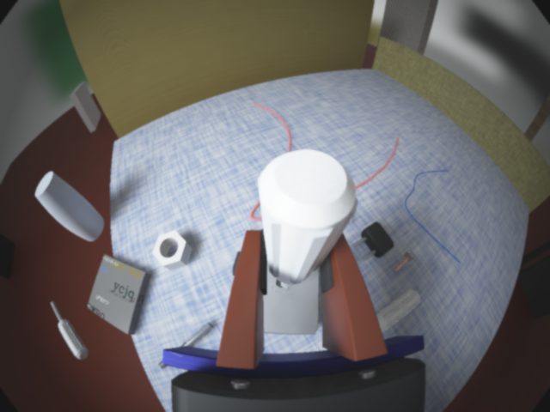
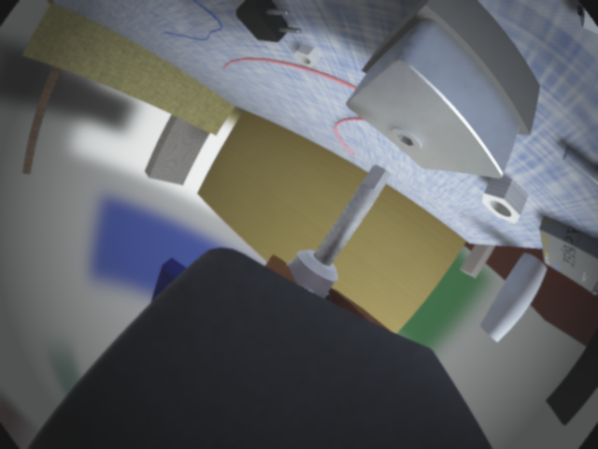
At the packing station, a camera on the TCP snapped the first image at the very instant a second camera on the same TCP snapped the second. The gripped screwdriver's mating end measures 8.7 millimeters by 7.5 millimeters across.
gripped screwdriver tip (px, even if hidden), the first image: (286, 282)
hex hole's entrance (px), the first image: (281, 282)
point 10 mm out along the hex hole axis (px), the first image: (281, 279)
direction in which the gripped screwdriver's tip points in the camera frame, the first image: [0.01, 0.53, 0.85]
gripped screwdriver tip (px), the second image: (382, 169)
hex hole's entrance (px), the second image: (405, 140)
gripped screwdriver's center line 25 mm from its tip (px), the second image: (350, 219)
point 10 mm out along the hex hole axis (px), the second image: (395, 157)
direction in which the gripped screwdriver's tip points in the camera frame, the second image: [0.53, -0.82, -0.19]
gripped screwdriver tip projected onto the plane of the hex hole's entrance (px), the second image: (403, 134)
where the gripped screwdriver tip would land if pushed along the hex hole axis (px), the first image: (285, 287)
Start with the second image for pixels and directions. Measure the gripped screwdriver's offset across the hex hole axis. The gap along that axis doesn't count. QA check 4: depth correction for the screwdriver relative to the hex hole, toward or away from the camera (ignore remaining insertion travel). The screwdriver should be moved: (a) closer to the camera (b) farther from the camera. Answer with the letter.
b
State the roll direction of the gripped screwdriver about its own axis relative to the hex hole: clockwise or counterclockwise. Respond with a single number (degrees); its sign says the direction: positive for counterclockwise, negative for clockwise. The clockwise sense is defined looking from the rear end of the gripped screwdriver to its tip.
+4
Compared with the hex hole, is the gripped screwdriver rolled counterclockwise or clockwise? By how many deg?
4 deg counterclockwise
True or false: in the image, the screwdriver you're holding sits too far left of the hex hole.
True
